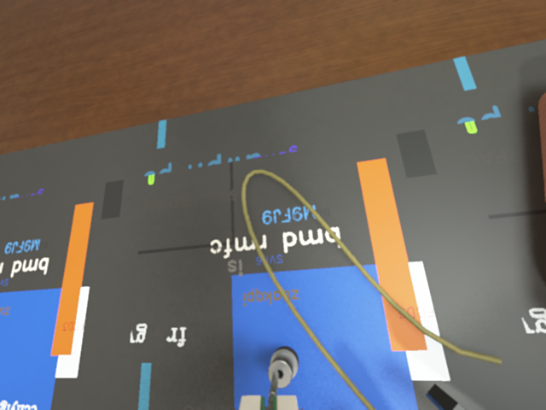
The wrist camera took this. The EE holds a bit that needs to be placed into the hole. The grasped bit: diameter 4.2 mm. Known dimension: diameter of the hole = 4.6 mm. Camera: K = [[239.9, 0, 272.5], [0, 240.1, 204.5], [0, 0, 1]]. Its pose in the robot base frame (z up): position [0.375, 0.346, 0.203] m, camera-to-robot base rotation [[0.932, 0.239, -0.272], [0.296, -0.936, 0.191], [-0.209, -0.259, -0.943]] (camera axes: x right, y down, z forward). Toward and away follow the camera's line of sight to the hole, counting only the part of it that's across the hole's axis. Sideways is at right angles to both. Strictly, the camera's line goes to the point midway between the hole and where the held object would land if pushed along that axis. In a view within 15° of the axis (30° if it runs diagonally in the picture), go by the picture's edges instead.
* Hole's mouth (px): (279, 374)
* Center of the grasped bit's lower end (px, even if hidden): (275, 374)
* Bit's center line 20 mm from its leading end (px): (273, 388)
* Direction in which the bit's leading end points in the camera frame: [0.07, 0.26, 0.96]
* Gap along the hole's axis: 0.04 cm
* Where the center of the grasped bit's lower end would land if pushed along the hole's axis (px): (275, 373)
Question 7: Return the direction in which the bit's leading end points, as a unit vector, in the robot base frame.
[-0.13, -0.04, -0.99]
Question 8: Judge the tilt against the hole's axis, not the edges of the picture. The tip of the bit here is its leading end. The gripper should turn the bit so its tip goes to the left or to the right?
So the tip goes to the right.
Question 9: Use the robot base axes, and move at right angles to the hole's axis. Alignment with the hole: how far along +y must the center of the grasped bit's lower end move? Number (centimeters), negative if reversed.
0.06
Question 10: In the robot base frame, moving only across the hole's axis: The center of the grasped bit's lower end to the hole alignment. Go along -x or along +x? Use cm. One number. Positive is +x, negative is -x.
0.24
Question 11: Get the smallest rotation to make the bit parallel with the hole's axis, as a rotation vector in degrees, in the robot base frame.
[2, -8, 0]
